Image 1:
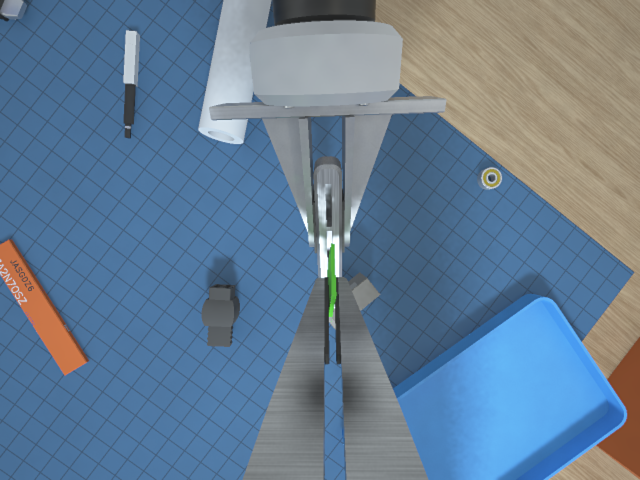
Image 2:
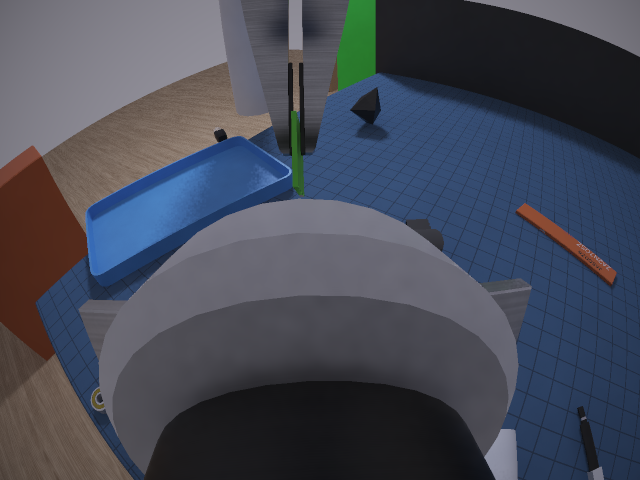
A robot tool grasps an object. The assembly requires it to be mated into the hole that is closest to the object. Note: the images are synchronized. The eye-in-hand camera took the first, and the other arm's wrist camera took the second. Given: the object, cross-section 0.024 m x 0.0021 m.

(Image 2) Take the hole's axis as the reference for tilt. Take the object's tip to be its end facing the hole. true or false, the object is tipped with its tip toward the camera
true
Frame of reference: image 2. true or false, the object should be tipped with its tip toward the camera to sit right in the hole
false
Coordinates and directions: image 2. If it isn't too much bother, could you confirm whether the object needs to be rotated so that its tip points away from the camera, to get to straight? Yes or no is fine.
Yes
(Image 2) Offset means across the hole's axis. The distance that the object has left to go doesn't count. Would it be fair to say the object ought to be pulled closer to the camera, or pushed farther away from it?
pushed
